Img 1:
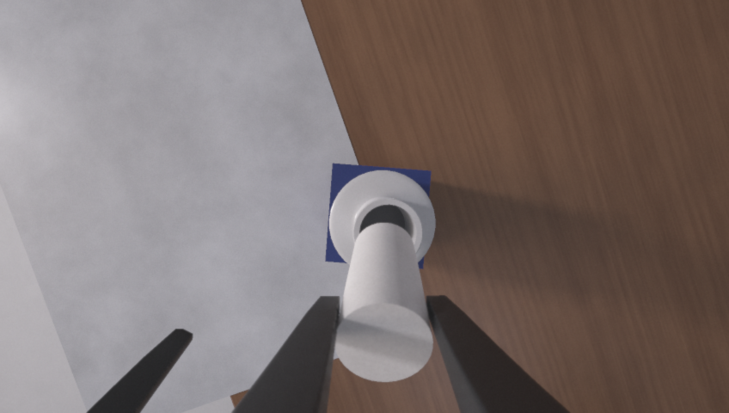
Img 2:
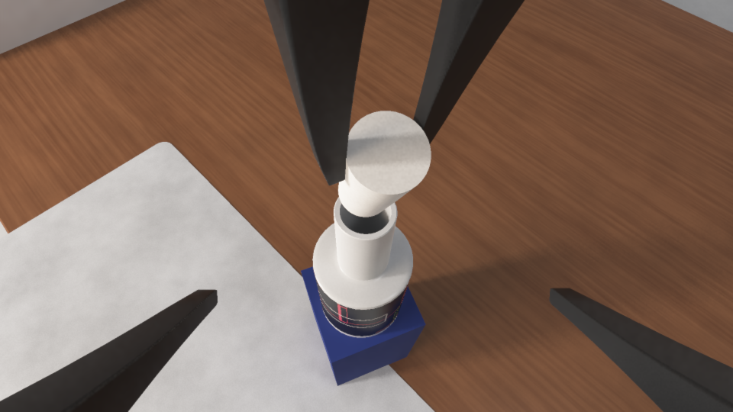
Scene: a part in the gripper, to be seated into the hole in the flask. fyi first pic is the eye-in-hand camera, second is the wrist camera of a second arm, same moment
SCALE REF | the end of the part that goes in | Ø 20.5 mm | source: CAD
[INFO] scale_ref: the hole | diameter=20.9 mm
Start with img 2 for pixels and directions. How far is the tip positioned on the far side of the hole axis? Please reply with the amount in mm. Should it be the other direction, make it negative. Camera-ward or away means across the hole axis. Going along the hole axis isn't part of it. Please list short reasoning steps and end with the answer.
Tip at (364, 190), hole at (365, 211)
Gap along the axis ≈ 21.1 mm
Pushed straight in, it lands at (363, 219)
Its miss has a component of 8.7 px nearer to the camera
Scale that way ≈ 2.17 px/mm
Offset = 8.7 / 2.17 = 4.0 mm
So: -4.0

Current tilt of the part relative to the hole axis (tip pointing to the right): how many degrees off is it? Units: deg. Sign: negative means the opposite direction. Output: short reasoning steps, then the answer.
Tip at (364, 190)
30 mm back along its center line: (379, 167)
If it were straight, that would be at (367, 134)
The difference has a component of 13.3 px to the right
At about 3.51 px/mm, that's 13.3 / 3.51 = 3.8 mm
Its tail end leans asin(3.8 / 30) = 7° that way, so its tip points to the left
So: -7

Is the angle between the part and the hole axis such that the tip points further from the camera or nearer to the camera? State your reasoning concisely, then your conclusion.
Tip at (364, 190)
30 mm back along its center line: (379, 167)
If it were straight, that would be at (367, 134)
The difference has a component of 27.7 px nearer to the camera
At about 2.76 px/mm, that's 27.7 / 2.76 = 10.0 mm
Its tail end leans asin(10.0 / 30) = 19° that way, so its tip points further from the camera
So: further
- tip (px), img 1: (384, 249)
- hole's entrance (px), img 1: (387, 233)
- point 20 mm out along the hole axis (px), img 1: (391, 239)
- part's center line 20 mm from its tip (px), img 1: (383, 285)
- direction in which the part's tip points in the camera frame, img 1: [0.05, -0.39, 0.92]
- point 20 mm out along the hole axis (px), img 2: (366, 183)
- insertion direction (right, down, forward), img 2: [-0.03, 0.52, 0.86]
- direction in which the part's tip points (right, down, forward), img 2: [-0.14, 0.19, 0.97]
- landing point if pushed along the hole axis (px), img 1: (381, 241)
